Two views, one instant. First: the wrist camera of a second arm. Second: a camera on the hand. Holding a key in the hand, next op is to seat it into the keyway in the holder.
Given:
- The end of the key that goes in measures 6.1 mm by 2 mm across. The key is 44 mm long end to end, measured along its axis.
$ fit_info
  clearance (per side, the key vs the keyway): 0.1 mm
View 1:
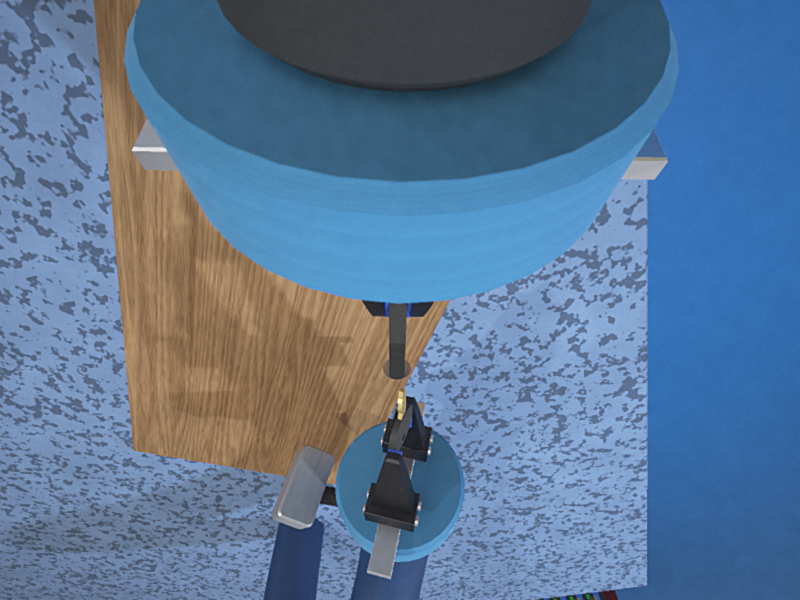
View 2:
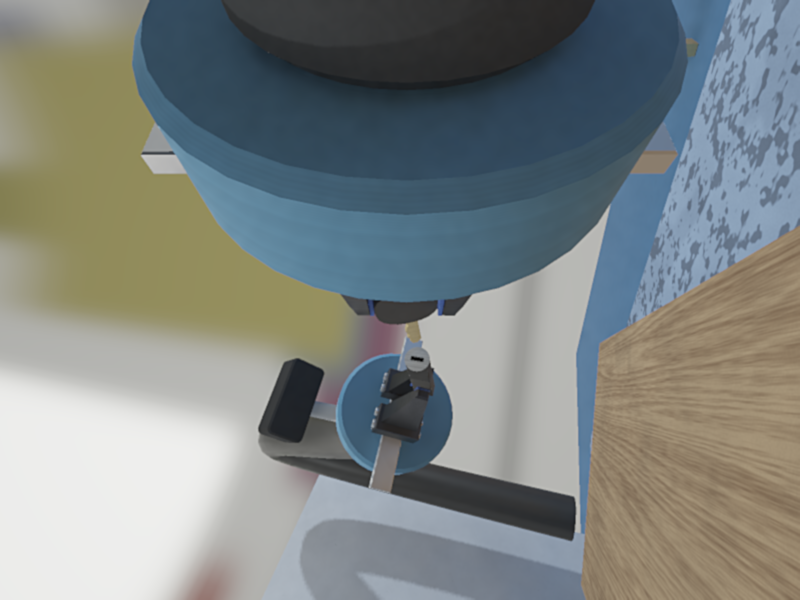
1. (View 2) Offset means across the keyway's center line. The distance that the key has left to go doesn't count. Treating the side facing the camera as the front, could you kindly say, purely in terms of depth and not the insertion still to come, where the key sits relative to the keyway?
Behind it
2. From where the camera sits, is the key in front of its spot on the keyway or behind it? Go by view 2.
behind
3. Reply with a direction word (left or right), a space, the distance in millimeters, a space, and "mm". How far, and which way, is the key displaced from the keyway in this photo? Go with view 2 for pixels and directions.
right 1 mm
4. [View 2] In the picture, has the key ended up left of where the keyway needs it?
No
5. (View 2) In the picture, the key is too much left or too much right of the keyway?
Too much right
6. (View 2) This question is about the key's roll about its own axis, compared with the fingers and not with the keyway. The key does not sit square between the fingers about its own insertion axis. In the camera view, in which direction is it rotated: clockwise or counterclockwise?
Counterclockwise
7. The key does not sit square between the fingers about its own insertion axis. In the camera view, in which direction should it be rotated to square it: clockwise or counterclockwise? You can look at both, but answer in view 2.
Clockwise
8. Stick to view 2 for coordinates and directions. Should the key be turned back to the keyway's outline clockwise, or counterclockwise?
clockwise
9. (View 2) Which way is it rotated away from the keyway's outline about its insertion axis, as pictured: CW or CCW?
CCW
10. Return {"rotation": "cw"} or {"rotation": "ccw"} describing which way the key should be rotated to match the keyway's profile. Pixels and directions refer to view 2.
{"rotation": "cw"}
